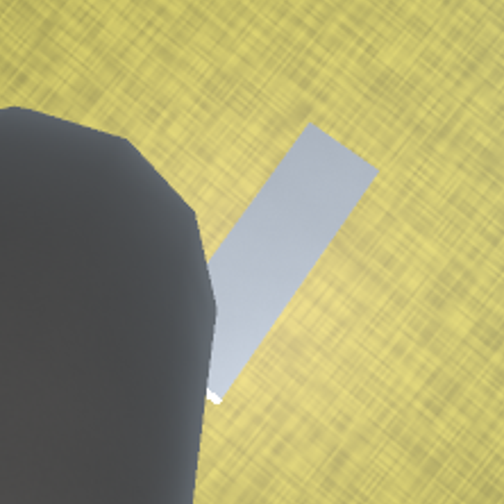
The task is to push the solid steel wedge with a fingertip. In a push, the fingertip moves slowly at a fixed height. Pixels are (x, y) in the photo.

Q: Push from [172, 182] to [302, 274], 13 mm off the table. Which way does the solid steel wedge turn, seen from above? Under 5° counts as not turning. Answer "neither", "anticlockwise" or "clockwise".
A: clockwise
